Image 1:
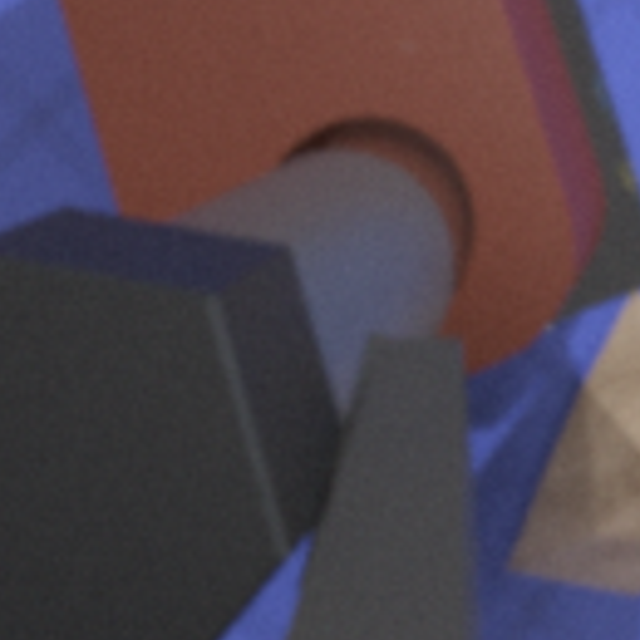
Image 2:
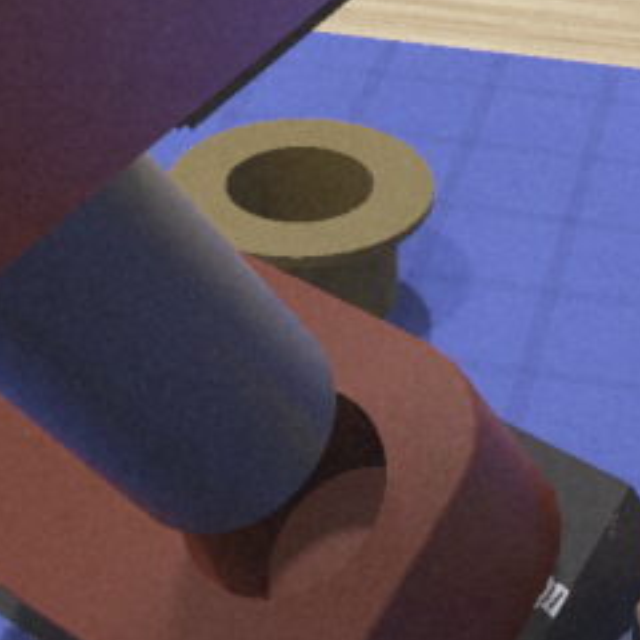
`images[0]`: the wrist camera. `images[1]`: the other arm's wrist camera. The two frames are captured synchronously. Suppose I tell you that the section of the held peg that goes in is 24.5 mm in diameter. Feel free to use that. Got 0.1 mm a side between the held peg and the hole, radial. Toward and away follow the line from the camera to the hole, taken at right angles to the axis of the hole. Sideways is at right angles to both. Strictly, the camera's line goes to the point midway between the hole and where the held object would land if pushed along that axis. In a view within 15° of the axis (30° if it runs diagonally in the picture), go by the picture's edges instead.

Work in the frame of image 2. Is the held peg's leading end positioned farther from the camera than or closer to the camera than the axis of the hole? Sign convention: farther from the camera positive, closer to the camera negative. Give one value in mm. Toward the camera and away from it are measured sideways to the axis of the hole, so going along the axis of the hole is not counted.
-1

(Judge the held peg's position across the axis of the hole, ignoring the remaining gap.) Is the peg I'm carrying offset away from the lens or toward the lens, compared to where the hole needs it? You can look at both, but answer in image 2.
It's offset toward the lens.

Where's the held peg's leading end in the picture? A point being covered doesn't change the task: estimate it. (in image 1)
(337, 272)

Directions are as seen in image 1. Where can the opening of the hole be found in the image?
(363, 231)

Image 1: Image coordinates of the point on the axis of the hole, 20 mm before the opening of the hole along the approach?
(316, 265)

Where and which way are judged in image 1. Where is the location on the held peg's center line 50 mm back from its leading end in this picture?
(172, 399)

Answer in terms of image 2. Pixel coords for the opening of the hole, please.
(282, 488)

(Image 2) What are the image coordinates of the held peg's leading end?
(233, 426)

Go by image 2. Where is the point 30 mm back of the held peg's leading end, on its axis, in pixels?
(97, 297)

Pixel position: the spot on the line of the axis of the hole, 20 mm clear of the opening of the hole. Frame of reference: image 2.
(204, 415)

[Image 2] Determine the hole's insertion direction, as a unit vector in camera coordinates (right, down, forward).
[0.34, 0.55, 0.76]

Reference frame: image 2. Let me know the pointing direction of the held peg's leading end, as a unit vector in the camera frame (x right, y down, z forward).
[0.34, 0.55, 0.76]

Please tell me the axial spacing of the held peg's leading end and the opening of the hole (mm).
17 mm

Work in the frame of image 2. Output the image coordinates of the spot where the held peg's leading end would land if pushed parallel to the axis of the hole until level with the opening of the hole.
(297, 488)

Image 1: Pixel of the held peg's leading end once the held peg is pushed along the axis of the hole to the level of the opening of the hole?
(375, 242)

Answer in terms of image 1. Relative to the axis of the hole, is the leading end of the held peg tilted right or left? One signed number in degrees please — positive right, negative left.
0

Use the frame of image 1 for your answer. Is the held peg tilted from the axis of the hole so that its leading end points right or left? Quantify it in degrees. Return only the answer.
0°

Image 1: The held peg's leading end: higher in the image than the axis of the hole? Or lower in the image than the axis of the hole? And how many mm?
Lower, 1 mm

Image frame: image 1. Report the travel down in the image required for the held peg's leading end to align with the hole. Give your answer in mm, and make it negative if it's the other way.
-1
